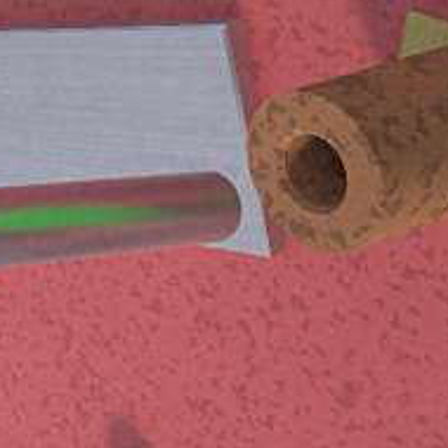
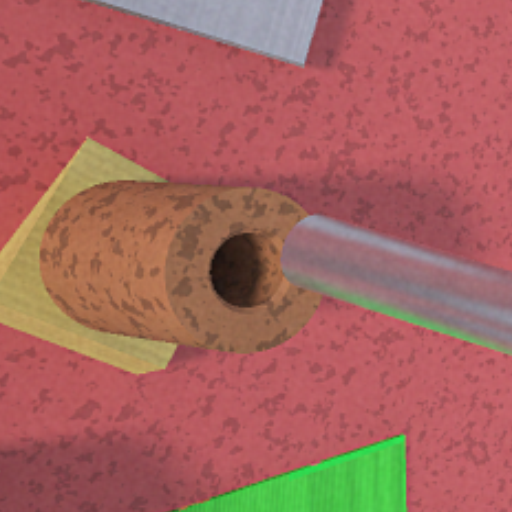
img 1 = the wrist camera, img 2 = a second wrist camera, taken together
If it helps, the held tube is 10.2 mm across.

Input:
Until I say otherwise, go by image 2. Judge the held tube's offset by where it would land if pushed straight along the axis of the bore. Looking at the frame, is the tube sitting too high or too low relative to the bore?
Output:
Too high
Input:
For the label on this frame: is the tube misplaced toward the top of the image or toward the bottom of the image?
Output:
Top
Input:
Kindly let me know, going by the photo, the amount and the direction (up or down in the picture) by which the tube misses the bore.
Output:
Up, 3.5 mm
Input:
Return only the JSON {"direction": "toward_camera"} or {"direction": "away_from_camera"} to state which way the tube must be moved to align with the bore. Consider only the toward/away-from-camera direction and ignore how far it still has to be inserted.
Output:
{"direction": "away_from_camera"}
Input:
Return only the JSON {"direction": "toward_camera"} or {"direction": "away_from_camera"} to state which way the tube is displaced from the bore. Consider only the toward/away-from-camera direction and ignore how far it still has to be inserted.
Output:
{"direction": "toward_camera"}
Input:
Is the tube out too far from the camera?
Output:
No
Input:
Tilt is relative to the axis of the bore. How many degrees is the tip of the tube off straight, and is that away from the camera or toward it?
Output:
12°, toward the camera
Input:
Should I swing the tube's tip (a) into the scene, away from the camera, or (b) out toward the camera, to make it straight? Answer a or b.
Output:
a
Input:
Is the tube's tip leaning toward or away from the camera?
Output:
It's leaning toward the camera.
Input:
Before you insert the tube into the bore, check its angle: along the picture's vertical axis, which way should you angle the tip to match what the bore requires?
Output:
Down
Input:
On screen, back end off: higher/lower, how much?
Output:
Lower, 10°
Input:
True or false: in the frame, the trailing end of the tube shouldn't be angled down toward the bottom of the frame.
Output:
True
